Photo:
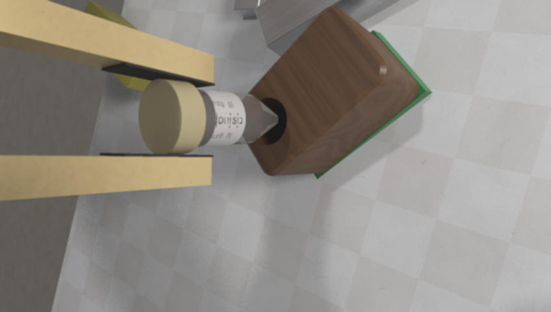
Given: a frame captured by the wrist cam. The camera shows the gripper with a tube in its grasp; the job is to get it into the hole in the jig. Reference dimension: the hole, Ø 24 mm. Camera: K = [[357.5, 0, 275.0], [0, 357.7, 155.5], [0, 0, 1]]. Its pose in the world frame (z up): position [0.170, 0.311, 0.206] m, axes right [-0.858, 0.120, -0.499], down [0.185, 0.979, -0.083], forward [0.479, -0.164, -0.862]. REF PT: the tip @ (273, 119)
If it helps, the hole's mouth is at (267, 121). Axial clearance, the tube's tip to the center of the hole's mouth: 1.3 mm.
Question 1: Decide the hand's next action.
Tilt the tube's tail end 5.0° toward the top of the picture and 2.7° toward the viewer, pivoting on its tip. Move the tube 1 mm toward the bottom of the picture and 5 mm away from the viewer. Then guide it straight in.
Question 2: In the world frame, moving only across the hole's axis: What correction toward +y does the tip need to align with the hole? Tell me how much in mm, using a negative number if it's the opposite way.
0
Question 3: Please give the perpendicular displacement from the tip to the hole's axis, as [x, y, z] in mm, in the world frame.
[5.0, -0.5, -0.5]
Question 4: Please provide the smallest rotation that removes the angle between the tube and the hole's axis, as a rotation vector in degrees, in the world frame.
[4, -4, 0]
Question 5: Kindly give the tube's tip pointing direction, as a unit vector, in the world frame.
[-0.18, -0.12, -0.98]
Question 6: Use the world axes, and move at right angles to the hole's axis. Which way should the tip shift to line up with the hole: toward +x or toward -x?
+x
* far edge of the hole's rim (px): (249, 118)
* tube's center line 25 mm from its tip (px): (237, 118)
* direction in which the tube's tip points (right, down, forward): [0.63, -0.07, 0.77]
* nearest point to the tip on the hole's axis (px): (265, 121)
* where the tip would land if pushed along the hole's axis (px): (275, 119)
